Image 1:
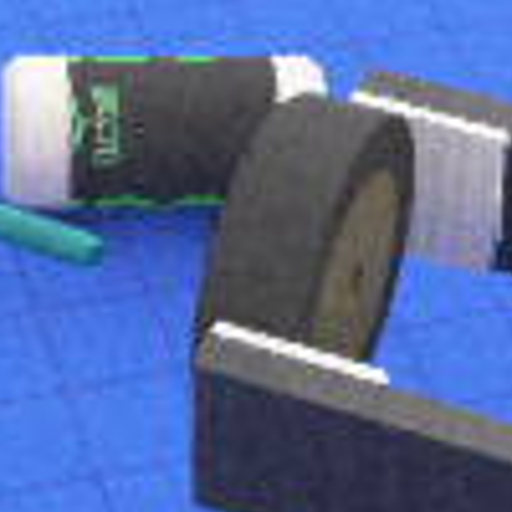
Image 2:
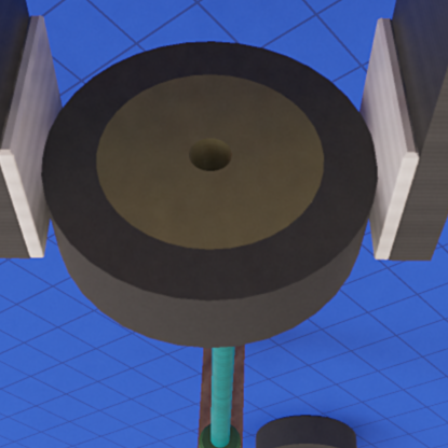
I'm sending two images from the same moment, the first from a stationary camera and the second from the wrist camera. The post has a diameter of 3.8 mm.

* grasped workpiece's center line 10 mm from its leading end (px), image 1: (344, 282)
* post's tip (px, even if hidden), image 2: (226, 263)
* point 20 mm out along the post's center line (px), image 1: (265, 310)
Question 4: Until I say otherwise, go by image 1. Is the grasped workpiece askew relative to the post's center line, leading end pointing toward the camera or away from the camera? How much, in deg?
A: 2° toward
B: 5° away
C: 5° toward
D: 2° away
D
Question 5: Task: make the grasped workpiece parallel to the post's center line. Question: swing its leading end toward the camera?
yes
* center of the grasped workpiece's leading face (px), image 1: (258, 258)
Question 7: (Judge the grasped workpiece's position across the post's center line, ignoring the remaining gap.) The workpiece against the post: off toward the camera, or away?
toward the camera
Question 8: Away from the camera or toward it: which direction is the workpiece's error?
Toward the camera.
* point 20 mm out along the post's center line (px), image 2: (230, 172)
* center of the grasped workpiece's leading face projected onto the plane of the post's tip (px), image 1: (109, 209)
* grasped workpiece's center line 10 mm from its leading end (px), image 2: (210, 161)
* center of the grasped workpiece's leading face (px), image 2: (210, 212)
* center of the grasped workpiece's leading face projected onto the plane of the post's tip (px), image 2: (209, 291)
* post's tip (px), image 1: (99, 255)
